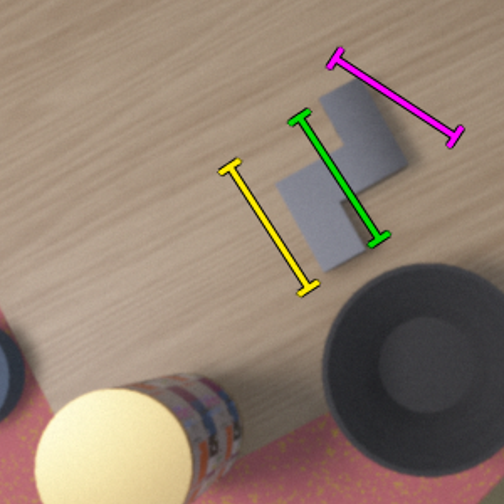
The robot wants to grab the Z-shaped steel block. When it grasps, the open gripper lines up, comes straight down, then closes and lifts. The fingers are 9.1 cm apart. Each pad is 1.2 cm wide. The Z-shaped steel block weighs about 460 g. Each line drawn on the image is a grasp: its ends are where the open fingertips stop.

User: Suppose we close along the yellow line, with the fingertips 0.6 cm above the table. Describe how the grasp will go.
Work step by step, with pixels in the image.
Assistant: Open fingertips: (229, 166) and (308, 288)
Way in: clear.
Between the pads: nothing. They close 0.8 cm to the side of it.
Answer: The fingers miss it, and close on air.
